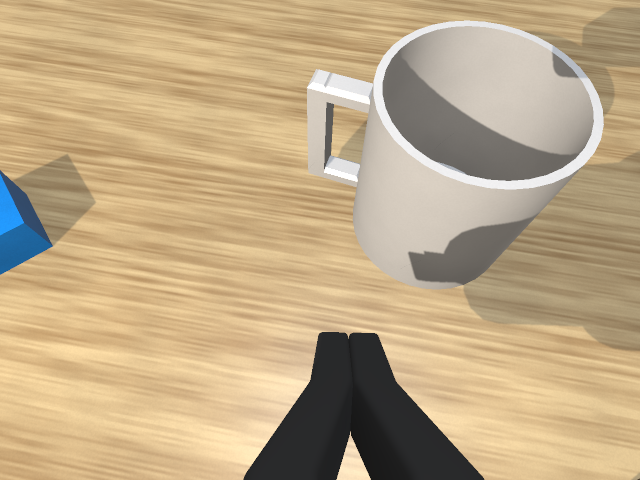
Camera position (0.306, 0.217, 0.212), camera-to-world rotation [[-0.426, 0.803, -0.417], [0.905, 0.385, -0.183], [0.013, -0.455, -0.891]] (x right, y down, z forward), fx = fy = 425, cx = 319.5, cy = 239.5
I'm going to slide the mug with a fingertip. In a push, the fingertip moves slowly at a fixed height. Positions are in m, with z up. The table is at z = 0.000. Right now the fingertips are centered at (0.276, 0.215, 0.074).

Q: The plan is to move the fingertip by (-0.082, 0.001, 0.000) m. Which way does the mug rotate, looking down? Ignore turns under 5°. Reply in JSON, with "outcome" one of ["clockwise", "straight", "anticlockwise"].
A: {"outcome": "straight"}

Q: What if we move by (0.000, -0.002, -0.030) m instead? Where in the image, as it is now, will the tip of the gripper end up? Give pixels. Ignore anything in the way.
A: (336, 373)

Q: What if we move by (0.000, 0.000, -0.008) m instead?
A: (345, 364)
